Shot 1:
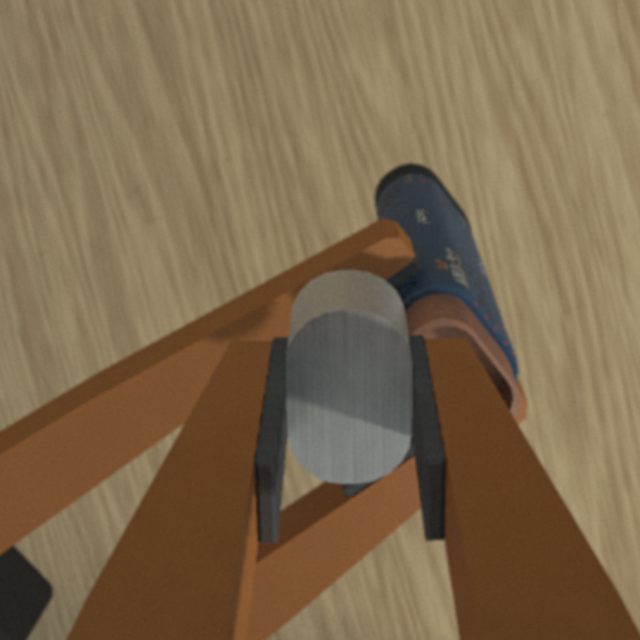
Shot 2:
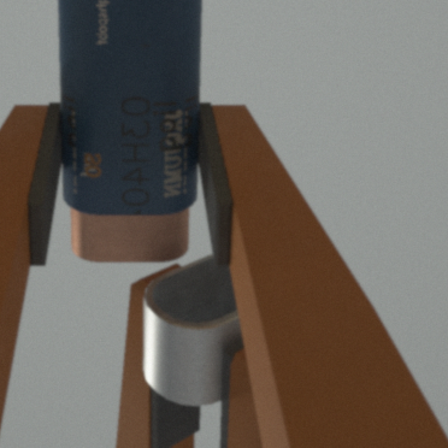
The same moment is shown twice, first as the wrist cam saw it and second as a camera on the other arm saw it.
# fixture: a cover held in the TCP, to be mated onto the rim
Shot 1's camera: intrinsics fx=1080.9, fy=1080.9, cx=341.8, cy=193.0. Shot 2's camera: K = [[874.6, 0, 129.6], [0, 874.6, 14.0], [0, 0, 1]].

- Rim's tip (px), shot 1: [461, 379]
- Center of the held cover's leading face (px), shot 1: [348, 351]
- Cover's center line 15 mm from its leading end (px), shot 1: [349, 397]
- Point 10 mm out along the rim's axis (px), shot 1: [468, 410]
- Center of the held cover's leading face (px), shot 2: [215, 286]
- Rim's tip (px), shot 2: [130, 243]
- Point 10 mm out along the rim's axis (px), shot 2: [130, 289]
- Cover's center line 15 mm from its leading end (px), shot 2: [213, 357]
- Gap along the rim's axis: 2.1 mm
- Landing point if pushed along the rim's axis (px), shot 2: [215, 276]
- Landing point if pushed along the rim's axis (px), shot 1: [348, 345]
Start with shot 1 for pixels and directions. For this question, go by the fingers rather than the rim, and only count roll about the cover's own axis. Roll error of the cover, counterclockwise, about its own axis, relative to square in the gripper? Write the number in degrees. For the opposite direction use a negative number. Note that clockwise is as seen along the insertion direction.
0
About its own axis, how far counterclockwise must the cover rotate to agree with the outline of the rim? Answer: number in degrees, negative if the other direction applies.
+36
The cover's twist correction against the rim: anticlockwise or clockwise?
The twist correction is anticlockwise.
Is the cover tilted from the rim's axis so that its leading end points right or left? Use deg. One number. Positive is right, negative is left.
0
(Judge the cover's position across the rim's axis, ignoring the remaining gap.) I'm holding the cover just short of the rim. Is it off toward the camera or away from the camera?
It's off toward the camera.
